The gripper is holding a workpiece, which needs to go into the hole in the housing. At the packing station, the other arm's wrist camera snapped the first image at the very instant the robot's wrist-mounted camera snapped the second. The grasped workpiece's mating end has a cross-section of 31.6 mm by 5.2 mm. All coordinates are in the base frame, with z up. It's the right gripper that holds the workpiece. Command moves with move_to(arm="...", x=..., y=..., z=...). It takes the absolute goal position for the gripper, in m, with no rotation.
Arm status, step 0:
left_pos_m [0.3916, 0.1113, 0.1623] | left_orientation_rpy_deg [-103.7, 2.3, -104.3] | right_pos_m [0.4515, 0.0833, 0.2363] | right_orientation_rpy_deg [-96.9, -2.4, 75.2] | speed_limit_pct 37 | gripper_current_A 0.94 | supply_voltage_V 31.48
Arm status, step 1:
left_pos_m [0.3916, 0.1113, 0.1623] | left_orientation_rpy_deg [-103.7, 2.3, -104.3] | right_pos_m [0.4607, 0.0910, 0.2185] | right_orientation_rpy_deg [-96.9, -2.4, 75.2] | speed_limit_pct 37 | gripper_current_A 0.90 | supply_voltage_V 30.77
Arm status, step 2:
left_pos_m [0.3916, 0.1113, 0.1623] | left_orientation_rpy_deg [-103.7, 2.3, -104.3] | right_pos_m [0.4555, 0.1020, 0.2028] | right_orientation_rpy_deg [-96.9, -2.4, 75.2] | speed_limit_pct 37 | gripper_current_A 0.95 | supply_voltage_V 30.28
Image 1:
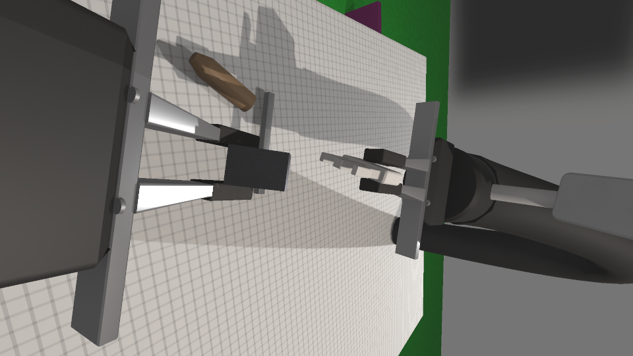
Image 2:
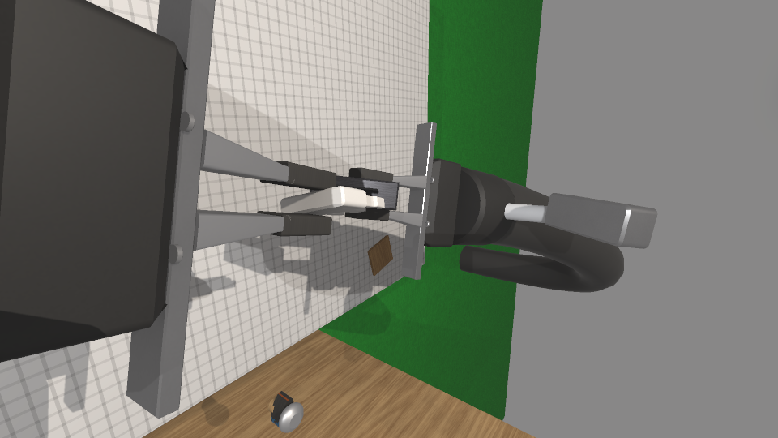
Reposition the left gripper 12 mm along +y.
move_to(arm="left", x=0.3916, y=0.1233, z=0.1623)
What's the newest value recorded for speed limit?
37%
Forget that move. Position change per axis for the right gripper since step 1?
[-0.0052, 0.0110, -0.0157]
